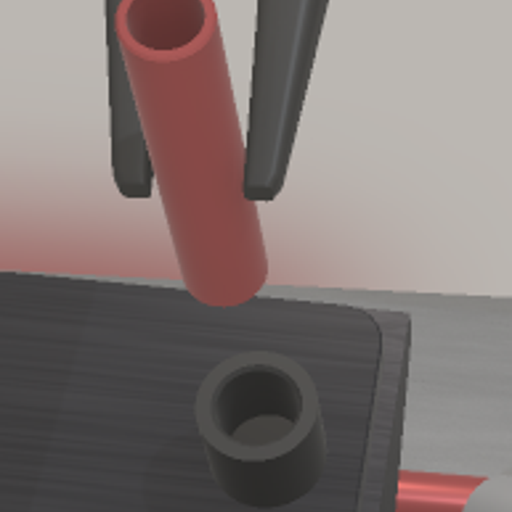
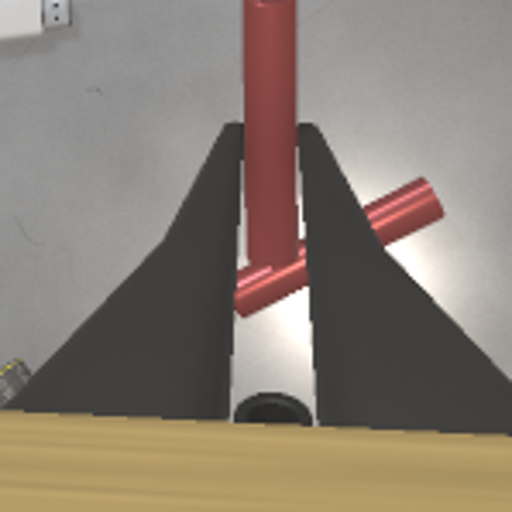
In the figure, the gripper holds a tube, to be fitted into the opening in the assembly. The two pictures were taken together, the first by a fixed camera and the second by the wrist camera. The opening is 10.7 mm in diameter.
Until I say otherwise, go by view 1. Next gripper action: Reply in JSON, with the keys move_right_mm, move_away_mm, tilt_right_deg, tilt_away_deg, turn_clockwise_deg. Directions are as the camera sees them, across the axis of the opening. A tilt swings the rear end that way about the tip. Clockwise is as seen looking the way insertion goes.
{"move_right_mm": -0.1, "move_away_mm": -0.2, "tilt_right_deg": 0, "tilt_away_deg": 0, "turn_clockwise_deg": 0}
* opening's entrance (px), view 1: (256, 405)
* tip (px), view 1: (224, 268)
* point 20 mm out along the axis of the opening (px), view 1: (239, 334)
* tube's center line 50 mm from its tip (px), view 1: (168, 28)
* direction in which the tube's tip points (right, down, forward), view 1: [0.00, 0.42, 0.91]
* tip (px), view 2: (271, 254)
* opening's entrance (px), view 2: (273, 418)
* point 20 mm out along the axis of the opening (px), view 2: (272, 329)
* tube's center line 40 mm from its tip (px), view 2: (270, 58)
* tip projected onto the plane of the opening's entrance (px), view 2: (273, 419)
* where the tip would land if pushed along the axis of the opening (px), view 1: (256, 404)
